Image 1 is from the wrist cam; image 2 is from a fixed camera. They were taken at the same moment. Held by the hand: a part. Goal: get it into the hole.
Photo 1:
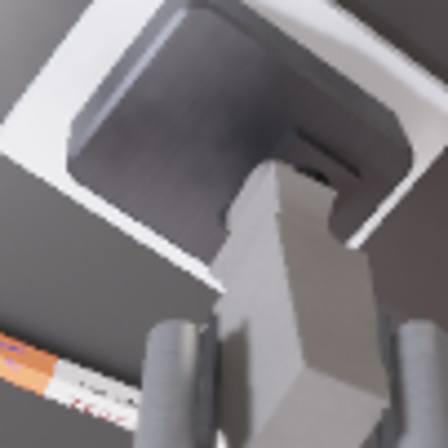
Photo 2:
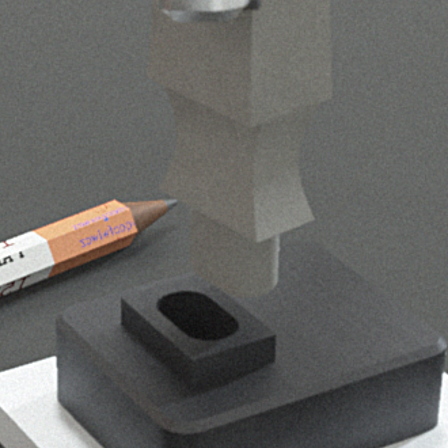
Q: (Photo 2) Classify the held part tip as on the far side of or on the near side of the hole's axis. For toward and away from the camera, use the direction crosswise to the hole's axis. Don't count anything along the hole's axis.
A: Far side
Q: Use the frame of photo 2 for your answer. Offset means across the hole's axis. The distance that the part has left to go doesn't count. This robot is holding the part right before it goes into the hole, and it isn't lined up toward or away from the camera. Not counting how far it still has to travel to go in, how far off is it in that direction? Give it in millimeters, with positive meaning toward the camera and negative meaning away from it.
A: -3.2 mm
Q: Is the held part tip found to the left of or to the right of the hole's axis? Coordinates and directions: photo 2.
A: Right
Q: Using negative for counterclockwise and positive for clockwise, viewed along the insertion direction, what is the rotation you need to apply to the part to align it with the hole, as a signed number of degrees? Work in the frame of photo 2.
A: +9°
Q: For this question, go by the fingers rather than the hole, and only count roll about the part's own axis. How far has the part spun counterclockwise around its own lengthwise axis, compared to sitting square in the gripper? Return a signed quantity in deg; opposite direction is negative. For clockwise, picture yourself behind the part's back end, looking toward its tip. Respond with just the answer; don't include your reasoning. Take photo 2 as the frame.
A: -30
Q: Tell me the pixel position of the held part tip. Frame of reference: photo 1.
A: [264, 199]
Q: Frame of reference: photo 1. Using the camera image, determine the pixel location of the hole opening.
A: [291, 205]
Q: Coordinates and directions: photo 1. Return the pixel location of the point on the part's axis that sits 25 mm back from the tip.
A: [281, 287]
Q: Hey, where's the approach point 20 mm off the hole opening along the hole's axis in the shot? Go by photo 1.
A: [308, 270]
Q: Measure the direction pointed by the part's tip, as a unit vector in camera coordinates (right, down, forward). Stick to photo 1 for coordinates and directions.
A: [-0.10, -0.45, 0.89]
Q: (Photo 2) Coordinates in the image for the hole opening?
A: [197, 315]
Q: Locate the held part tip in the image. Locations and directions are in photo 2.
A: [233, 275]
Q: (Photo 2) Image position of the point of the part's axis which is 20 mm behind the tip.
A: [236, 136]
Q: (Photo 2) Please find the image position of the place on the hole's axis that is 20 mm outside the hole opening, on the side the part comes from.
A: [200, 178]
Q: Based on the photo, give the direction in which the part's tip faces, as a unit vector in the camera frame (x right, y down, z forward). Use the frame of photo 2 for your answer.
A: [0.02, 0.86, 0.52]
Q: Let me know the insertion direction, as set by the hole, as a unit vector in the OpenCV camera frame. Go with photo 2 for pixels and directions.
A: [0.01, 0.85, 0.52]
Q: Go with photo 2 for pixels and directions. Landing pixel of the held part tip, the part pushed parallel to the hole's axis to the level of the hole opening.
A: [232, 303]
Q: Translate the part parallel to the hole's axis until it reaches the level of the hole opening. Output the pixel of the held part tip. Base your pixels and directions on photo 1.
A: [261, 186]
